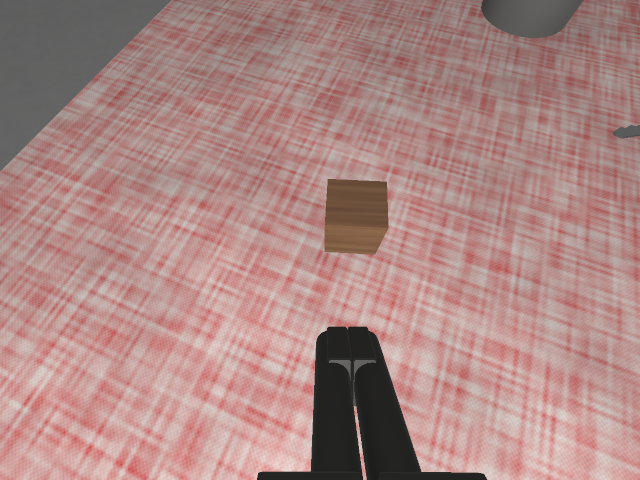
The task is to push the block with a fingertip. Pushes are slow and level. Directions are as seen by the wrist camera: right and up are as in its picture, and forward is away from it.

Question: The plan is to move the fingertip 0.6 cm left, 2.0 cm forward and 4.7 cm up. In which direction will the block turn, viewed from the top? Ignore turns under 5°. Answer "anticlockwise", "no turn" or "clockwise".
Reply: clockwise
